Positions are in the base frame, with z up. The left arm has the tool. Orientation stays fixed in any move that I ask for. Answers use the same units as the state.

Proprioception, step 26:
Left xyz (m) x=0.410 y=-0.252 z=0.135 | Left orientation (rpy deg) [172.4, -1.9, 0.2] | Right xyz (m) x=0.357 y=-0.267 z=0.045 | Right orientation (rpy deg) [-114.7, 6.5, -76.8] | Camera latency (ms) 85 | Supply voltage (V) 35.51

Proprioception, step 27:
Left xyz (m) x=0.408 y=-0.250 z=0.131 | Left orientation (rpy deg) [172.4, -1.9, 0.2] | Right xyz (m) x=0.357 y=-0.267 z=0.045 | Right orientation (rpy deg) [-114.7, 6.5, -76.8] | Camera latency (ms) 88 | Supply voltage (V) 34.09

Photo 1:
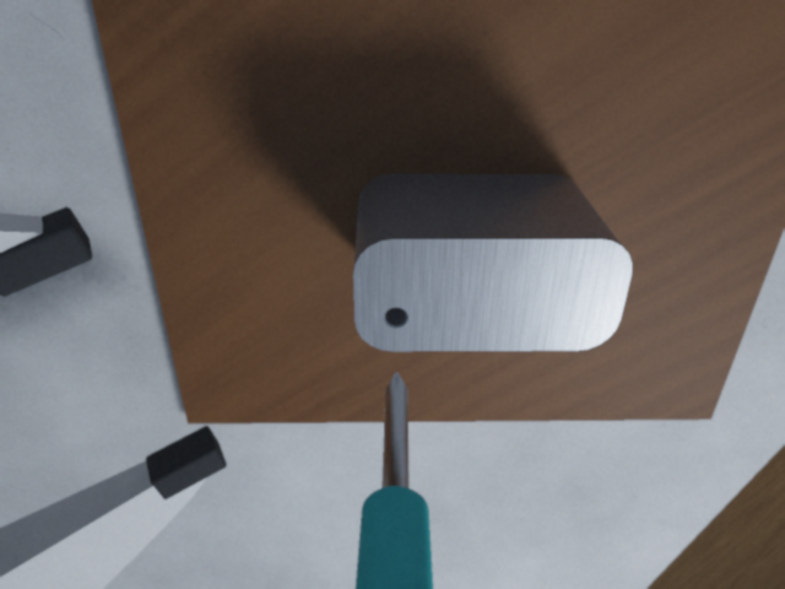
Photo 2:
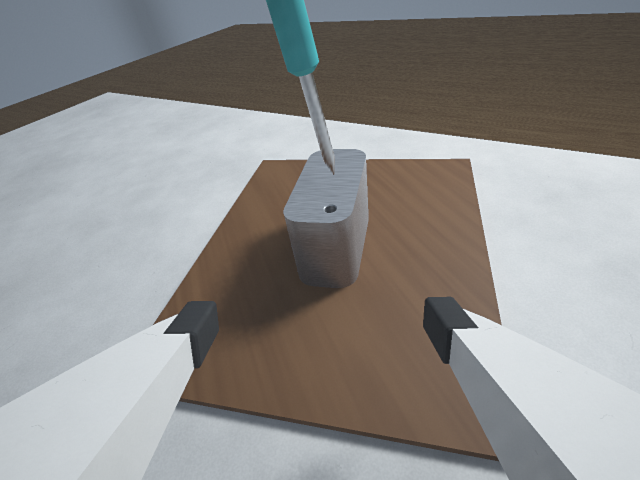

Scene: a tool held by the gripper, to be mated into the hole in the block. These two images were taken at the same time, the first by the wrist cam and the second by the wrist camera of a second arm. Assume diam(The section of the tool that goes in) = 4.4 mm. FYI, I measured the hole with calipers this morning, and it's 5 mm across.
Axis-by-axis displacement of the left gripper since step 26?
x=-0.002 y=0.002 z=-0.004
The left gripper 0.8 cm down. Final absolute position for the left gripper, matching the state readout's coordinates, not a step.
x=0.408 y=-0.250 z=0.123
